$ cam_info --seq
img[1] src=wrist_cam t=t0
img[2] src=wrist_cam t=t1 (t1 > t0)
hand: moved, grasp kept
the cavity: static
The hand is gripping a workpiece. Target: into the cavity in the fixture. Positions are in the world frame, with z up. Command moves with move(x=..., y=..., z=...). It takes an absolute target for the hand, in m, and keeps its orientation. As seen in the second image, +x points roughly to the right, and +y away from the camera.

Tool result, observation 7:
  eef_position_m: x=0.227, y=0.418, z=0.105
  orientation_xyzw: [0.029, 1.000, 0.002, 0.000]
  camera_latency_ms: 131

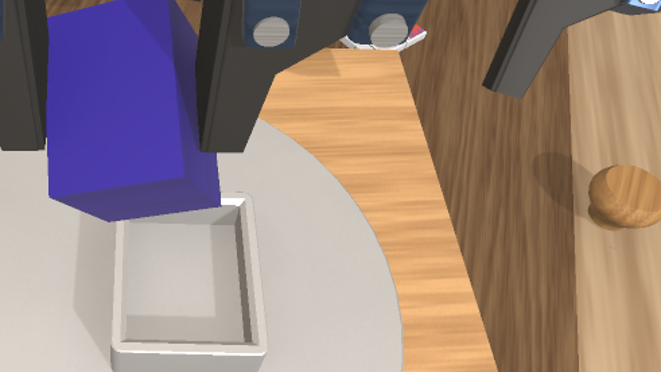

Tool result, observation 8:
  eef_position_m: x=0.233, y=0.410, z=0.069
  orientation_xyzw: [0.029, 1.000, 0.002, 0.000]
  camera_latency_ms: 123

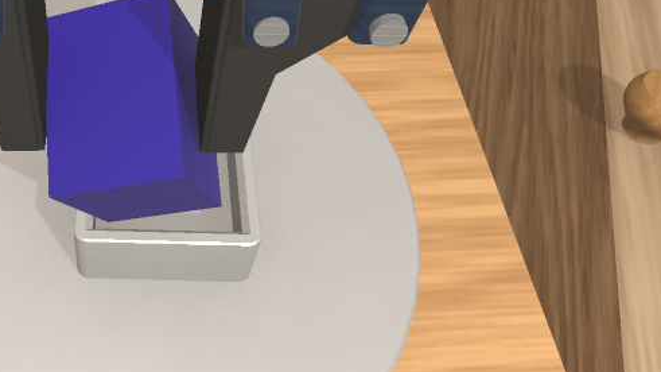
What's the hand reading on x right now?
0.233
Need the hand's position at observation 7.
x=0.227, y=0.418, z=0.105
